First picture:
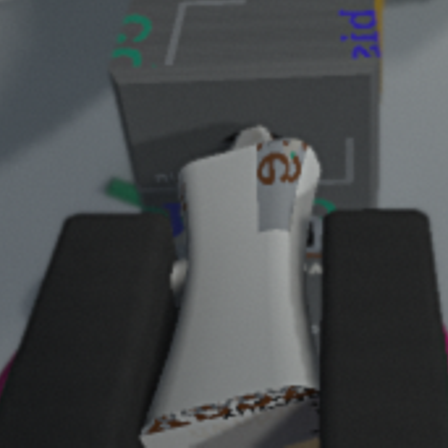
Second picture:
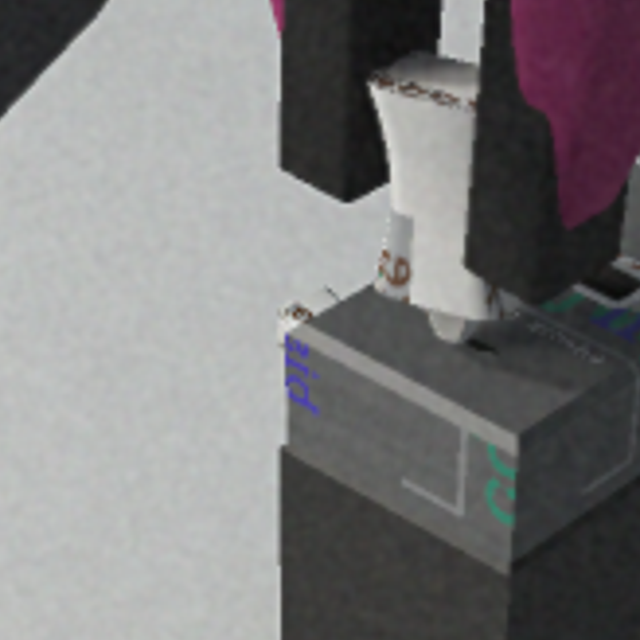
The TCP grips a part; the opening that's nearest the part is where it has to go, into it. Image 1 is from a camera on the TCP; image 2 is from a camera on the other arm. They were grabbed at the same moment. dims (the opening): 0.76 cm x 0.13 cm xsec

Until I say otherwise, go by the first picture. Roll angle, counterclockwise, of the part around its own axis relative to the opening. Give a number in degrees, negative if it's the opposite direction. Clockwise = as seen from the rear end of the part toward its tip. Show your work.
Across its tip, its midline runs from (238, 133) to (263, 126)
Matched to the opening, that would run from (237, 130) to (264, 128)
So it's rolled about 15° counterclockwise
=> +15
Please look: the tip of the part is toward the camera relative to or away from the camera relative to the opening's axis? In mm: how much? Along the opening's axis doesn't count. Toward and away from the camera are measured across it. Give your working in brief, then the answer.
The first picture: tip at (250, 129), opening at (252, 136)
The second picture: tip at (449, 339), opening at (467, 340)
Let g be the gap along the axis, d the offset away from the first picture's camera, and s the offset to the right in the first picture
s ≈ -0.2 mm
In the first picture it looks -0.7 mm out along the axis: 0.78 g + 0.62 d = -0.7
In the second picture it looks -1.7 mm across the axis (right is positive): 0.73 d - 0.69 s = -1.7
Solving: g = 1.1 mm, d = -2.5 mm
=> toward, 2.5 mm
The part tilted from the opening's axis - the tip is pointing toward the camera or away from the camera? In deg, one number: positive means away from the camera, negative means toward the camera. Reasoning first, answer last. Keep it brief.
Tip at (250, 129)
20 mm back along its center line: (243, 336)
If it were straight, that would be at (232, 339)
The difference has a component of 2.9 px toward the camera
At about 6.93 px/mm, that's 2.9 / 6.93 = 0.4 mm
Its rear end leans asin(0.4 / 20) = 1° that way, so its tip points away from the camera
=> +1
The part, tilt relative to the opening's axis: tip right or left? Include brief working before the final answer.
Tip at (250, 129)
20 mm back along its center line: (243, 336)
If it were straight, that would be at (232, 339)
The difference has a component of 10.7 px right
At about 12.41 px/mm, that's 10.7 / 12.41 = 0.9 mm
Its rear end leans asin(0.9 / 20) = 3° that way, so its tip points left
=> left
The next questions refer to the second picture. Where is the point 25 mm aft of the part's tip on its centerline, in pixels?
(447, 92)
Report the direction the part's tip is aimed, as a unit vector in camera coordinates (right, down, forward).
[-0.01, 0.72, 0.69]
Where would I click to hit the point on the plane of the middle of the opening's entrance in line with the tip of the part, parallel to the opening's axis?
(449, 350)
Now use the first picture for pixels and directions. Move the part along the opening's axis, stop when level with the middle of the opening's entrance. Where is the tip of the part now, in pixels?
(251, 120)
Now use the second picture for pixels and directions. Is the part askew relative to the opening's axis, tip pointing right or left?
right
